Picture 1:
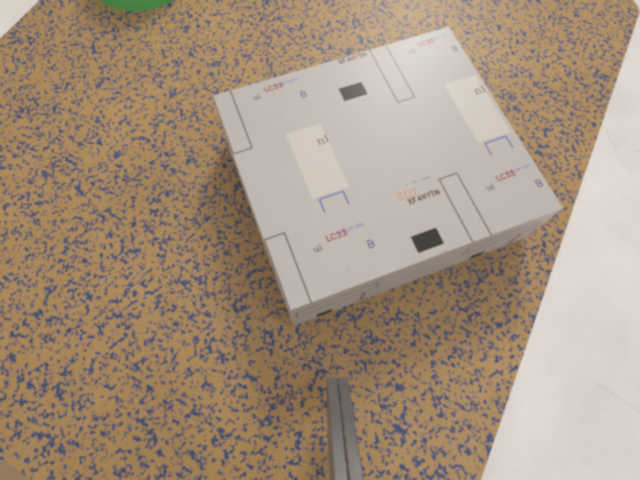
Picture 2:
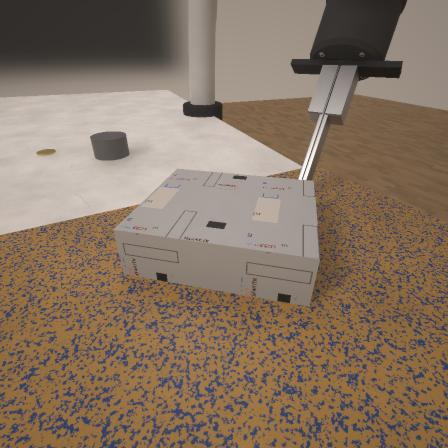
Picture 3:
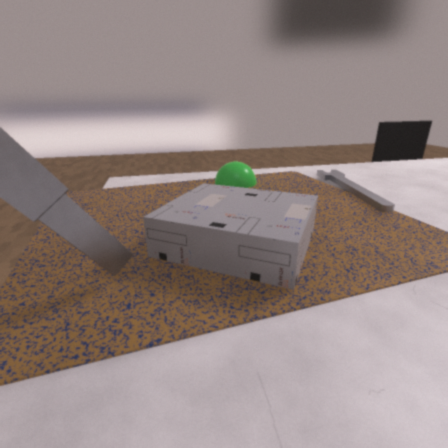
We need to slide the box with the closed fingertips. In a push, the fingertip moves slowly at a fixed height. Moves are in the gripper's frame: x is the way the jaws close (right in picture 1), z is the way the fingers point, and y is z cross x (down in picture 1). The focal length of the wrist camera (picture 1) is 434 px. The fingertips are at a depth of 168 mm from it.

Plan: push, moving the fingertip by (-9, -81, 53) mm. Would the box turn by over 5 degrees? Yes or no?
Yes

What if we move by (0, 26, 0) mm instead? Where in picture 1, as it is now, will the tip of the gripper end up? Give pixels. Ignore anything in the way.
(336, 456)
